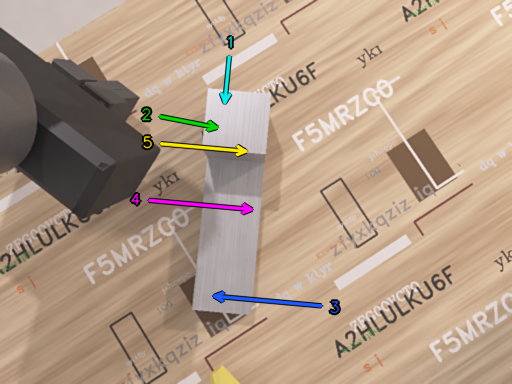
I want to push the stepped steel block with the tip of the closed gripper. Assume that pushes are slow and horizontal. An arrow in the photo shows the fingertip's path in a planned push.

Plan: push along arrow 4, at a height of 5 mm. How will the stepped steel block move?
It slides, and turns counterclockwise by about 40° (seen from above).
